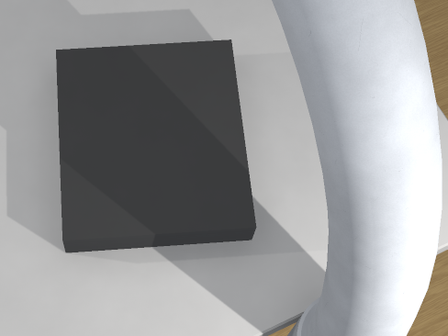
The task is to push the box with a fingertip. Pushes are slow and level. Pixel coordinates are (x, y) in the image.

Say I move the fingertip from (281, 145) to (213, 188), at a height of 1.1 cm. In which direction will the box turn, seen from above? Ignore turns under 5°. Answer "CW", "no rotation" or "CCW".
CW
